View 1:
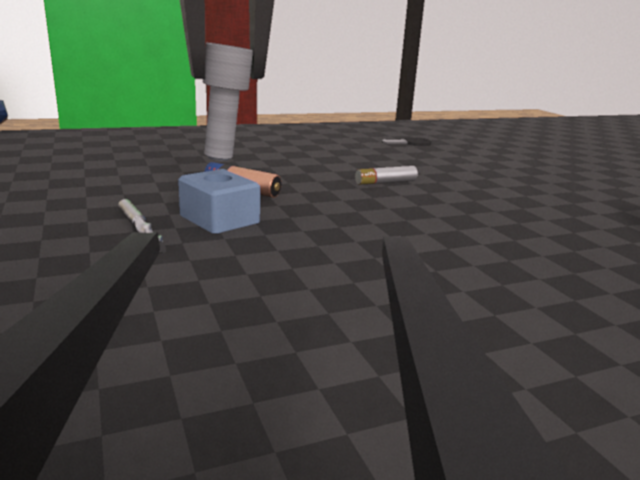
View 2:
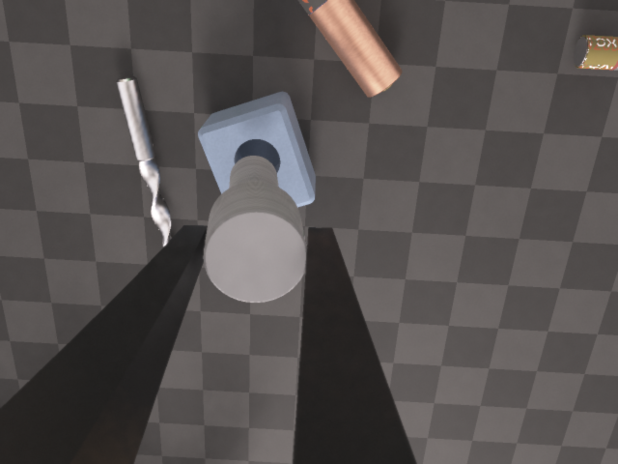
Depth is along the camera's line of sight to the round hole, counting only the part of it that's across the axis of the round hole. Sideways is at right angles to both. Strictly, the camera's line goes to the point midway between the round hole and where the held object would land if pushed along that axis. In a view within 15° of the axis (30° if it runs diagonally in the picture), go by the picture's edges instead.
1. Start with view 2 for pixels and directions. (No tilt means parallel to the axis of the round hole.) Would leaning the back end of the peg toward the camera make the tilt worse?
Yes
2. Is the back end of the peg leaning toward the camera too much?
Yes
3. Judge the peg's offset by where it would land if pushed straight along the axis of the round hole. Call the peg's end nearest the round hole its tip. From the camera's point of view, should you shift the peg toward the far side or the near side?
The near side
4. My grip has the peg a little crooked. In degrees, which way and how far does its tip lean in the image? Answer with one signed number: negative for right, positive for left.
6°
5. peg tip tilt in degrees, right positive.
-6
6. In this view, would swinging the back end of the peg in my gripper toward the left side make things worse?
No
